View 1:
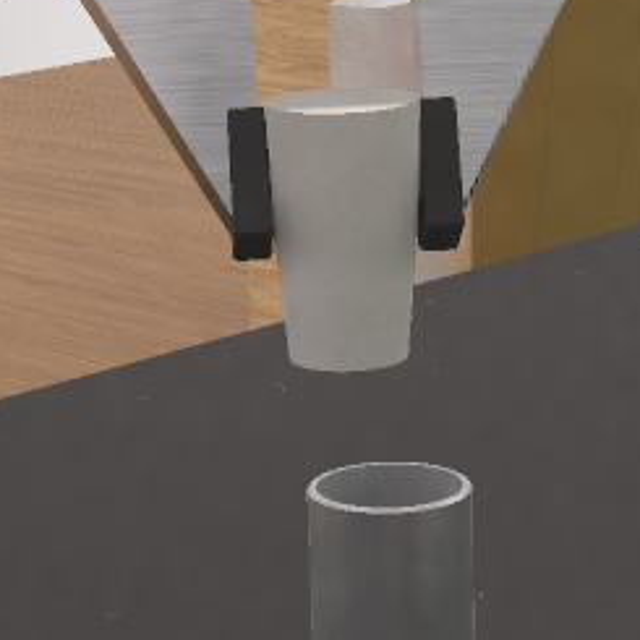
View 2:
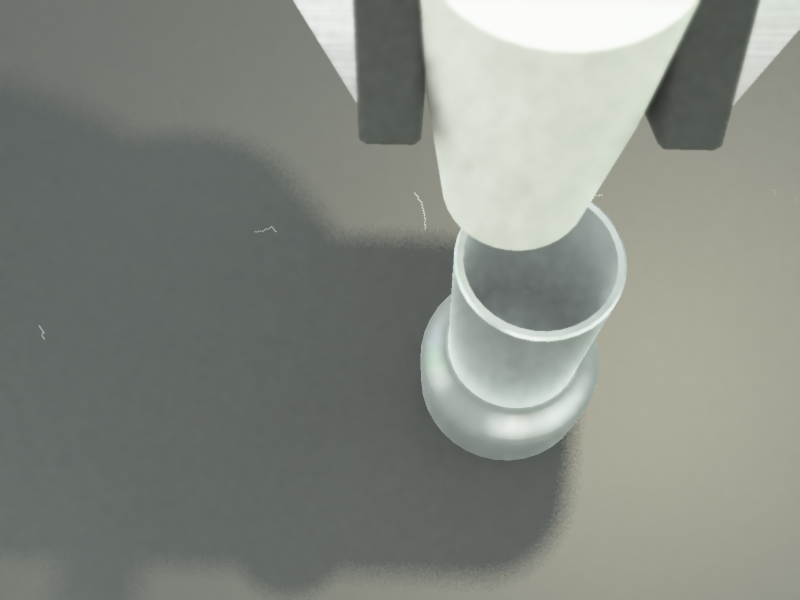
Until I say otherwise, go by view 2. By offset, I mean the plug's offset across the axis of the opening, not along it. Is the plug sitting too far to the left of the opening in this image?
Yes
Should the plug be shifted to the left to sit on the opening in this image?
No
